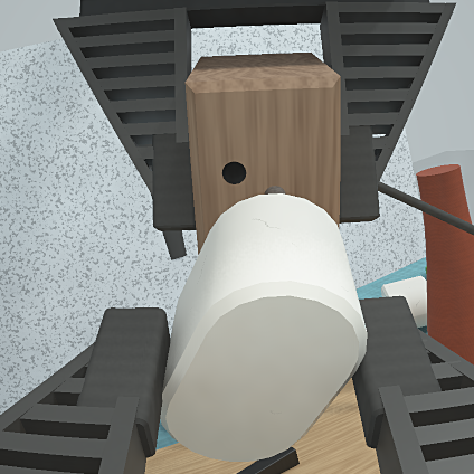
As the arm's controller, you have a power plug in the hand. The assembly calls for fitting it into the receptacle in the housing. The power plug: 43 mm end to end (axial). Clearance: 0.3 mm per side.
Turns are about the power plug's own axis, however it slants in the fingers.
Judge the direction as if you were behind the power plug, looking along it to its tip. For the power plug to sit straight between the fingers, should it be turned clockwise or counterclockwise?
Counterclockwise
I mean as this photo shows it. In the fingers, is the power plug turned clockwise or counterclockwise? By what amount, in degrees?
Clockwise, 25.4°
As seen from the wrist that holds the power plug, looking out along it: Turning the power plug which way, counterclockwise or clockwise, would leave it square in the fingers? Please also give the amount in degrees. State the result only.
Counterclockwise, 25.4°
